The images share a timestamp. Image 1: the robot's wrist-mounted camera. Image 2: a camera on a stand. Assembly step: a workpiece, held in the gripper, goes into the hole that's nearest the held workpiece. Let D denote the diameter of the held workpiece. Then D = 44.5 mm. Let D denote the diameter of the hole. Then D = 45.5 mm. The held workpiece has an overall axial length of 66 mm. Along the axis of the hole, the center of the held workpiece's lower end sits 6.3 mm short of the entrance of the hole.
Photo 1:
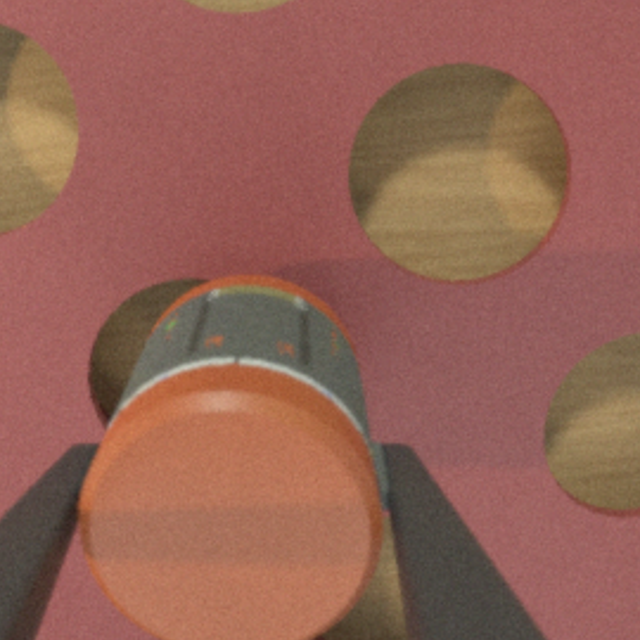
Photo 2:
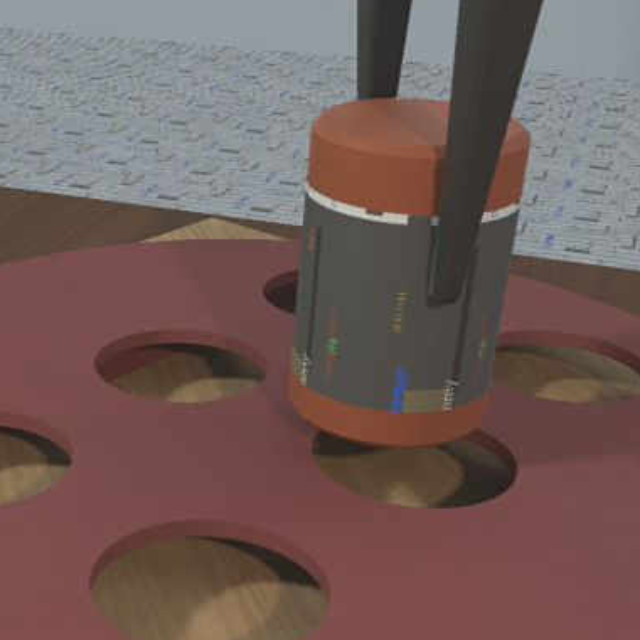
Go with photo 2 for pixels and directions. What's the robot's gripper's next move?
Move the workpiece 8 mm to the right and 10 mm toward the viewer. Then push it straight in.
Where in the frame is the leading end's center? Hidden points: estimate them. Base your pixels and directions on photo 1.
(250, 377)
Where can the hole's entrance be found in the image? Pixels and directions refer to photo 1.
(193, 382)
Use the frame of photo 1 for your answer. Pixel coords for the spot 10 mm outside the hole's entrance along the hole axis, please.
(188, 400)
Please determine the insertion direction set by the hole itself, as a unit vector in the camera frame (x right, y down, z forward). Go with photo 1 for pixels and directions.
[0.00, -0.39, 0.92]
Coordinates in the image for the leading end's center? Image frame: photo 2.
(384, 407)
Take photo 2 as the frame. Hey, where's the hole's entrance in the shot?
(413, 455)
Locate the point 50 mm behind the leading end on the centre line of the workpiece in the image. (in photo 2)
(411, 196)
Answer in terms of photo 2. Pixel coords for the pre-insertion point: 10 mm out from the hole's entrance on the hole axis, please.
(418, 416)
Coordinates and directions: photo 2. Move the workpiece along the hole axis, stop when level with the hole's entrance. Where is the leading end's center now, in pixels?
(381, 430)
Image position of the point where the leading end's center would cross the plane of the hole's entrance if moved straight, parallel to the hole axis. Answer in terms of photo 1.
(251, 367)
